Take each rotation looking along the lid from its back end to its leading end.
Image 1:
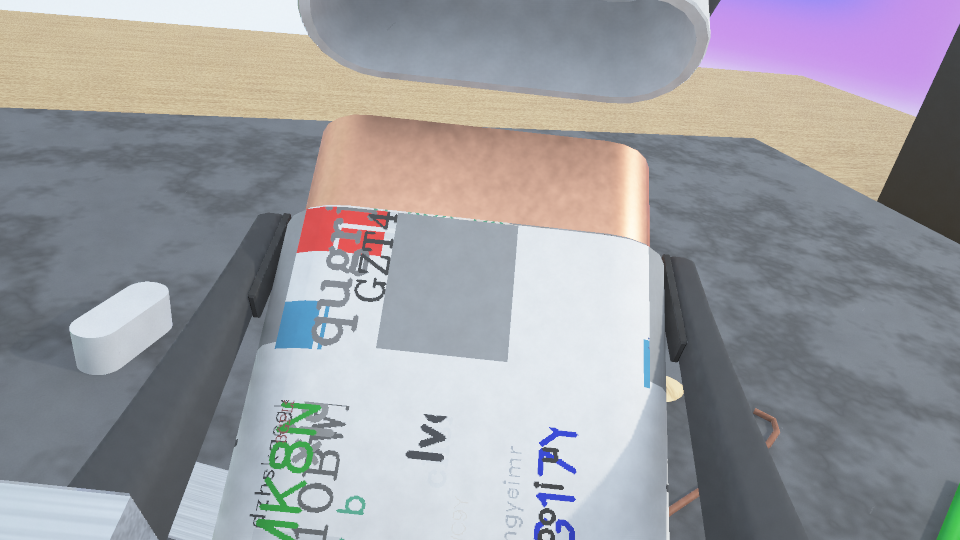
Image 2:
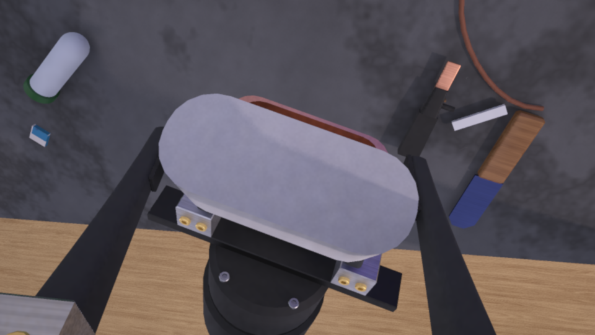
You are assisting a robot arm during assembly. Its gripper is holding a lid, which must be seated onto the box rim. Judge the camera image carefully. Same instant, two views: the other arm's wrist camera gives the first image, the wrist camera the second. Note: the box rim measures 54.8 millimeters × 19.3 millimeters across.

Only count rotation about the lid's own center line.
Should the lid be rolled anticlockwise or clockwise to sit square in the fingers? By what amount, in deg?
Anticlockwise, 14°
